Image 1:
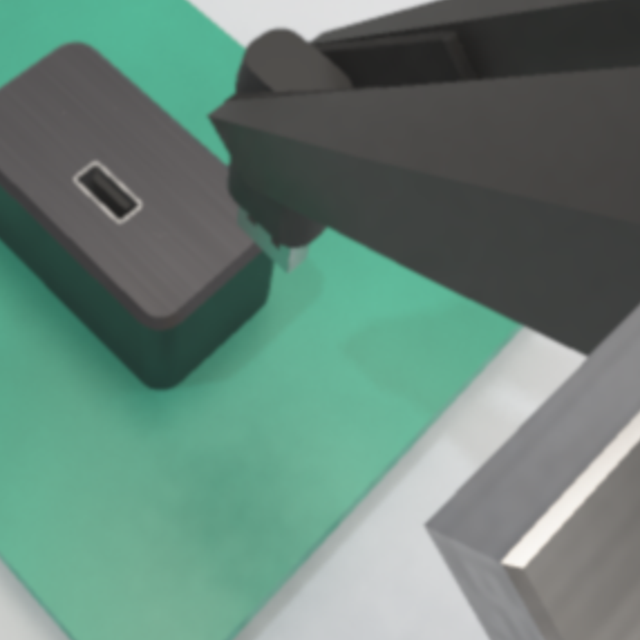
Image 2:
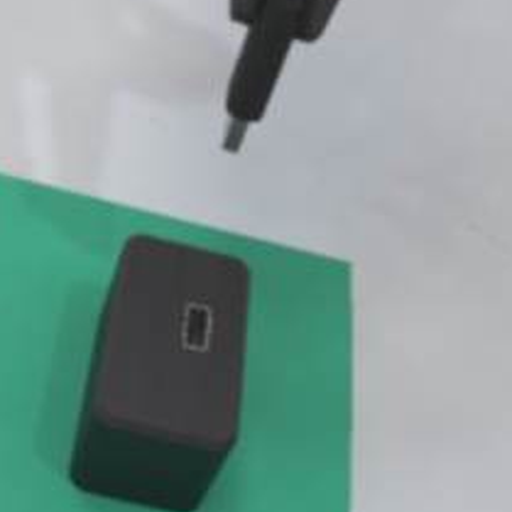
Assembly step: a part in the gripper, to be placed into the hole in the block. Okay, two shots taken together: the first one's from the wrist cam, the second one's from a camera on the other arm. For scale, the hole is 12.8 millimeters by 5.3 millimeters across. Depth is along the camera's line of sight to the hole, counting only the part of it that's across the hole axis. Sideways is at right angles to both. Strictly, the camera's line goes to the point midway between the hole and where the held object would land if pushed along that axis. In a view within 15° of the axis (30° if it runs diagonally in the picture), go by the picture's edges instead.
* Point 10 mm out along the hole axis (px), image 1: (105, 164)
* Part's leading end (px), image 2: (231, 136)
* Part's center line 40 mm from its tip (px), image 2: (279, 9)

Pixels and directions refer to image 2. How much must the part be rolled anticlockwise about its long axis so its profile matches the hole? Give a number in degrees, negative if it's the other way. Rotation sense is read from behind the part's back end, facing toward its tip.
3
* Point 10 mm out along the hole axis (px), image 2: (208, 301)
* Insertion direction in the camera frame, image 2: [-0.17, 0.72, 0.67]
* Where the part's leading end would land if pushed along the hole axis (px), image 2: (200, 217)
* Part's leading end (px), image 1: (271, 240)
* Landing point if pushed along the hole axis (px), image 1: (259, 317)
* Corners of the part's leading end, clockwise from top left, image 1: (235, 223), (256, 207), (308, 257), (287, 274)
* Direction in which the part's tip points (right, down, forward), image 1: [-0.08, 0.55, 0.83]

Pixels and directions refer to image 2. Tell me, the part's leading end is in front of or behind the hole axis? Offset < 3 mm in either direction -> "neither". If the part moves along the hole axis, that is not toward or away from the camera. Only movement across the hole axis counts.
Behind

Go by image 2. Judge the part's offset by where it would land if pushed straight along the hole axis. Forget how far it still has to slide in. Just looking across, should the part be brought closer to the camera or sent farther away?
closer
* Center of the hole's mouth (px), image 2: (197, 327)
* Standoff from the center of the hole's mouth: 29.5 mm
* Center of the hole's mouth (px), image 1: (107, 192)
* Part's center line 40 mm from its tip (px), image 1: (294, 97)

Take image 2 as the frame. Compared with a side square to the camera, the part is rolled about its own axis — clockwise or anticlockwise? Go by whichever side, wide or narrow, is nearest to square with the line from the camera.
Anticlockwise
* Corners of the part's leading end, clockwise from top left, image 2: (225, 119), (242, 124), (237, 154), (220, 149)
